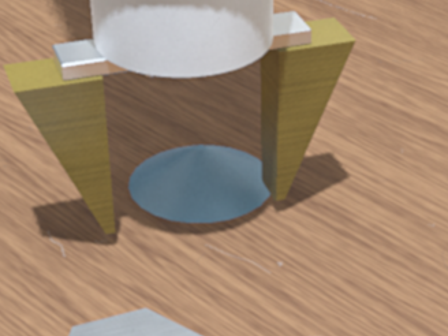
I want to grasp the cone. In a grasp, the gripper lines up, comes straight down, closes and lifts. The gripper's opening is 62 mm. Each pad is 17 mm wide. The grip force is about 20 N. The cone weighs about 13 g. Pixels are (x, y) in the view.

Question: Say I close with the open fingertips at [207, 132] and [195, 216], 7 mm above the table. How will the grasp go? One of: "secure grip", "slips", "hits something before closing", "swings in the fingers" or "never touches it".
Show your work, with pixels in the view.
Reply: Way in: clear.
The fingers overlap it by 9 mm from their tips.
They meet a corner or a slope.
That's too steep for friction to hold.
Answer: slips
